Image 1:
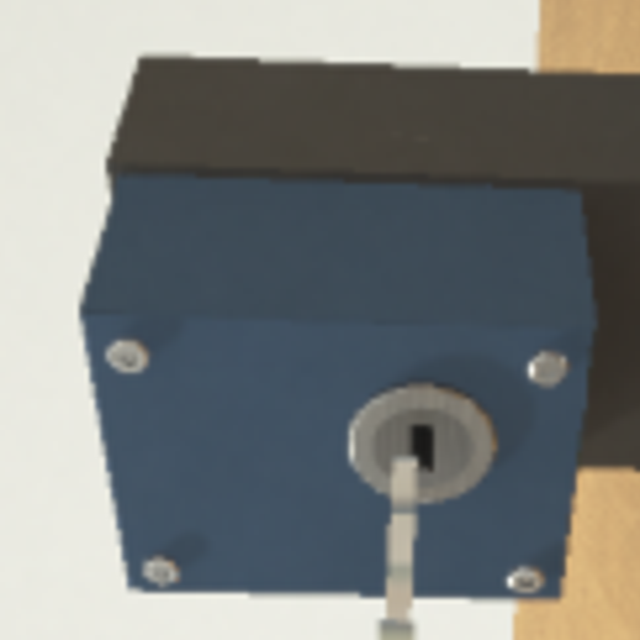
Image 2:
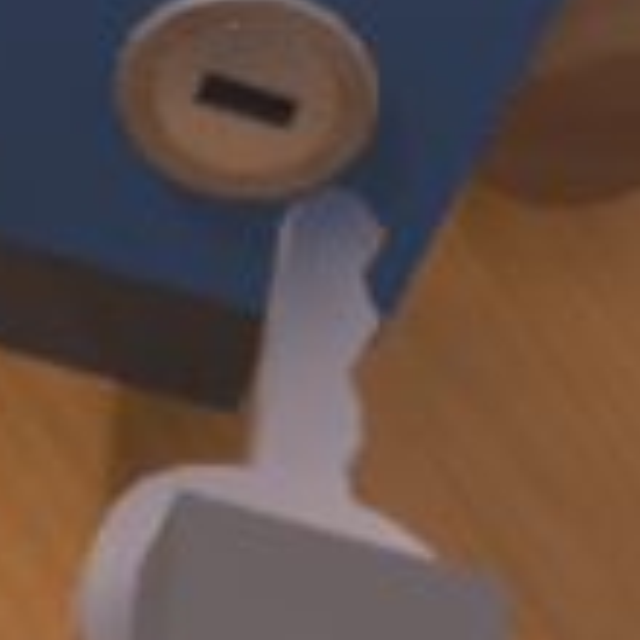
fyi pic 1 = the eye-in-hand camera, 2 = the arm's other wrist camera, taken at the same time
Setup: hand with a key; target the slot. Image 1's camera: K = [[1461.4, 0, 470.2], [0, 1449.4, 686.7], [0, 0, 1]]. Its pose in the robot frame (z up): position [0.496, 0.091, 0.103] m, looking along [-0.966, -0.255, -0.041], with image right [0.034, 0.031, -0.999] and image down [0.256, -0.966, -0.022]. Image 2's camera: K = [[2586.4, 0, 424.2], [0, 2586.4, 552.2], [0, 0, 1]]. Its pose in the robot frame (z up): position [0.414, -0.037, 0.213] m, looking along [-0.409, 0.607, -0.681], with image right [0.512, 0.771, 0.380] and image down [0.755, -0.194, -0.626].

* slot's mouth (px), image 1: [422, 448]
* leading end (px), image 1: [405, 463]
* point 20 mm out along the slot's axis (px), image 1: [420, 552]
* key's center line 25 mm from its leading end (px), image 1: [398, 620]
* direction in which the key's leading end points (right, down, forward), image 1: [0.00, -0.79, 0.61]
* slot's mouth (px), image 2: [247, 101]
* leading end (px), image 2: [339, 205]
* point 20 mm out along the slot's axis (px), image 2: [236, 287]
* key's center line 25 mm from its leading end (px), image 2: [306, 452]
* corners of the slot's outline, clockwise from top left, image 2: [205, 70], [302, 100], [287, 131], [192, 101]
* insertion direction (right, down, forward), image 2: [-0.01, -0.74, 0.67]
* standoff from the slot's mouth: 11.1 mm
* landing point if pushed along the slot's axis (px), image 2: [340, 105]
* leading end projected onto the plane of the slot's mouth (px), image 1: [406, 407]
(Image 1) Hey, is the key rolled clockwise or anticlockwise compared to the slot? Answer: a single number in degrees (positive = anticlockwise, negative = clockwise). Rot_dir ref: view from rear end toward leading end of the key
-1
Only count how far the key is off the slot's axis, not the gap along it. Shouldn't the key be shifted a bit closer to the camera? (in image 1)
No
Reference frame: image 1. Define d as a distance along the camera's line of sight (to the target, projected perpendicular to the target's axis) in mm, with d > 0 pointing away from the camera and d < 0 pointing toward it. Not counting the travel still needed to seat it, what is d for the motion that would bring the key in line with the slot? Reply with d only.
6.4
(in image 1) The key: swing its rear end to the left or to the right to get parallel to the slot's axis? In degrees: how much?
right, 1°
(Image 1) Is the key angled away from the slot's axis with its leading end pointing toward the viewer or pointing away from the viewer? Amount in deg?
toward, 5°
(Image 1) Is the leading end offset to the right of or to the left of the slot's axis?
left
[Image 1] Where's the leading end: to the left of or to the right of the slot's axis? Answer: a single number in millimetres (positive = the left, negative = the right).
2.1
